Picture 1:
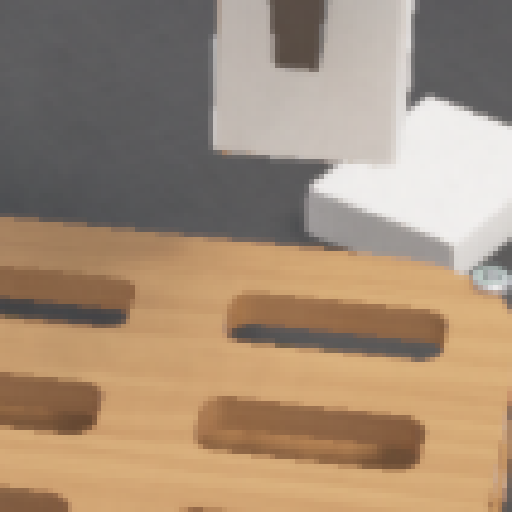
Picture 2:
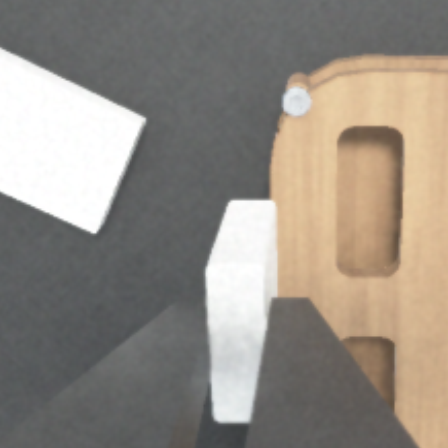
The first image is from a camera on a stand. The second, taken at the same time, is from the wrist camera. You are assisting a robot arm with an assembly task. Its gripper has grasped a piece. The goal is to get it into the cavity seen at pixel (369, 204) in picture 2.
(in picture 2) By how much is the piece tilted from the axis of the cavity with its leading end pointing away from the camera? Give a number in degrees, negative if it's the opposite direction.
0.0
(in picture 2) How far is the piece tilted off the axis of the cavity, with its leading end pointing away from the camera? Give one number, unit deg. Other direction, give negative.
0.0
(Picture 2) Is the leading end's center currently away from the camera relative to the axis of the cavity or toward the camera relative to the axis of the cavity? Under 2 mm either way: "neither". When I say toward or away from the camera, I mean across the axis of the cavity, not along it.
away
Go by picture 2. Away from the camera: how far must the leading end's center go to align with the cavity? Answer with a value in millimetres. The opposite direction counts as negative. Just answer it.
-8.7
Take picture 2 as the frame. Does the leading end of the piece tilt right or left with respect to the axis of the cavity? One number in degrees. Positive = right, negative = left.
0.0
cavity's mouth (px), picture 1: (335,326)
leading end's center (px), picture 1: (308,144)
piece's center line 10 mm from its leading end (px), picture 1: (310,84)
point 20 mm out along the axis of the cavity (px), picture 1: (342,207)
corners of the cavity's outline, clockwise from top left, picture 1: (233,289), (452,312), (441,364), (218,340)
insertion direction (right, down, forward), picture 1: [0.02, 0.80, 0.60]
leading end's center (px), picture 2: (253,268)
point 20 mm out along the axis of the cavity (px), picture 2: (374,237)
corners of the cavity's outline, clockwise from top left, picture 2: (336,125), (405,126), (399,277), (335,277)
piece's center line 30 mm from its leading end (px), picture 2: (239,337)
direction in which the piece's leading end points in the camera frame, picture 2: [-0.02, -0.40, 0.92]
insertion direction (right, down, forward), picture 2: [-0.02, -0.40, 0.92]
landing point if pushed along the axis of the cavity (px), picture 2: (259,240)
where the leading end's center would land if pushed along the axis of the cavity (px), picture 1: (303,237)
